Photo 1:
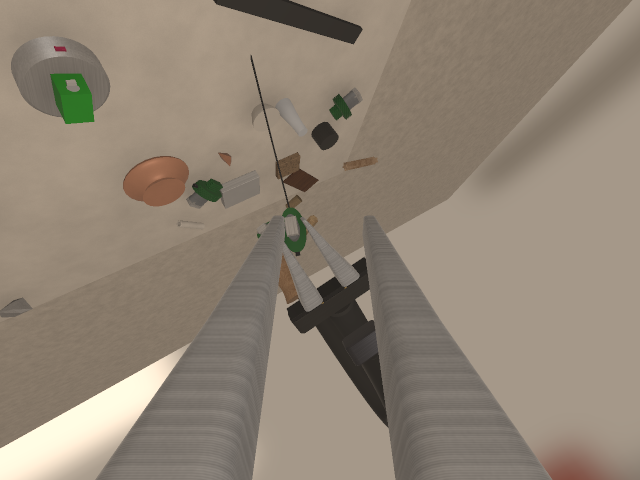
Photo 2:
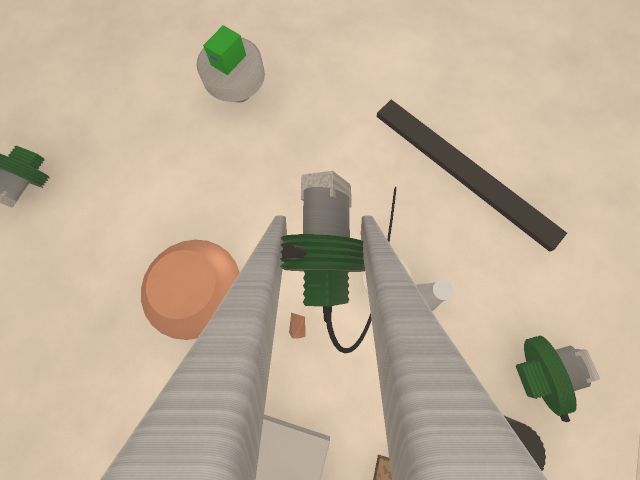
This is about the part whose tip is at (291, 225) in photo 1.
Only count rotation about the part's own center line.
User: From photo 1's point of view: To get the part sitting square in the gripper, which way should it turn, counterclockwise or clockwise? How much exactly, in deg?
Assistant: counterclockwise, 23°
